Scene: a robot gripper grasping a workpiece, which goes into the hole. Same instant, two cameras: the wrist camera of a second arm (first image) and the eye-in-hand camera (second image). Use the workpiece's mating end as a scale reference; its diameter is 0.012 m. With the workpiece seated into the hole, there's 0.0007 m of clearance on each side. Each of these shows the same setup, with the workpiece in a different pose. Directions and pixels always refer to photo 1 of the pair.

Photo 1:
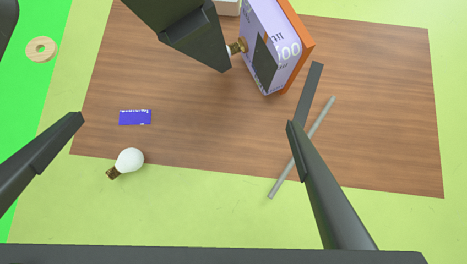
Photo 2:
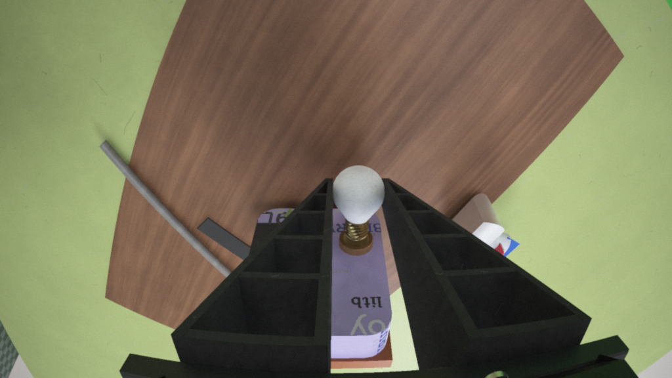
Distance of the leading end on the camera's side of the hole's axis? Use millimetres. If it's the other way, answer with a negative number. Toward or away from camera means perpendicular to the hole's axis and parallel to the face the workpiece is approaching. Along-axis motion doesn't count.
0.0
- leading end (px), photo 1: [238, 46]

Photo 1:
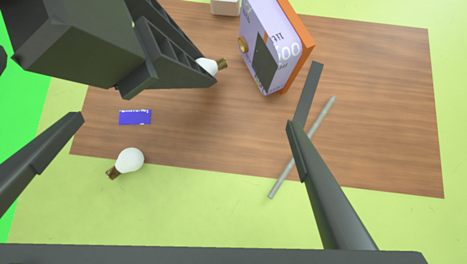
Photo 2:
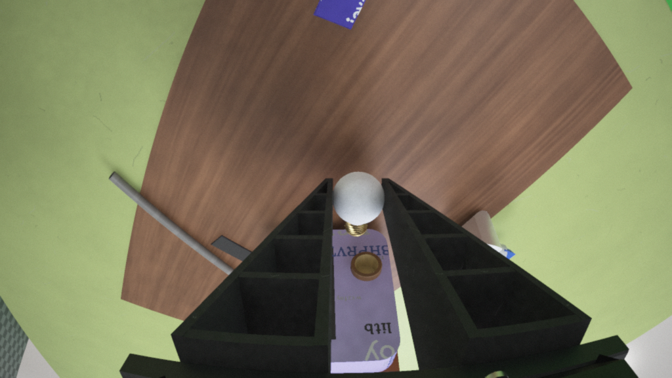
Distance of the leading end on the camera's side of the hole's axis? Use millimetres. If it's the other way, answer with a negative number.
-4.5
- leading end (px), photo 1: [225, 62]

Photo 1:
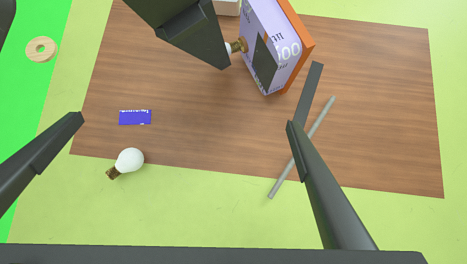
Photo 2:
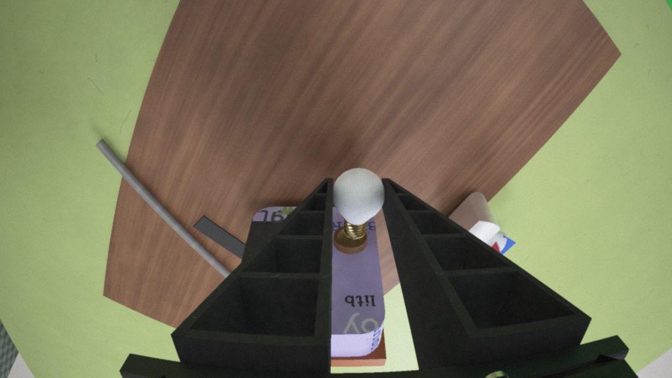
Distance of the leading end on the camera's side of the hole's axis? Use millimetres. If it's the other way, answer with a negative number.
-2.8
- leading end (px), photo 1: [239, 45]

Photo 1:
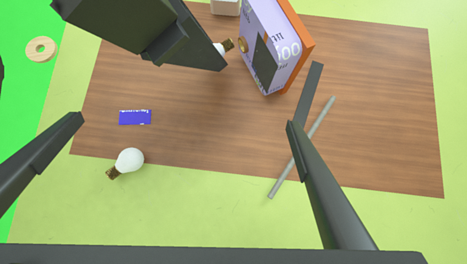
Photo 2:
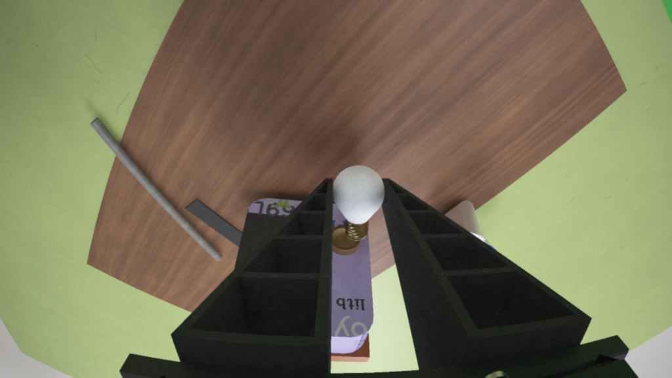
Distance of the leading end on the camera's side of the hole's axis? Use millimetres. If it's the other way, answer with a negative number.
0.8
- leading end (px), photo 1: [231, 42]
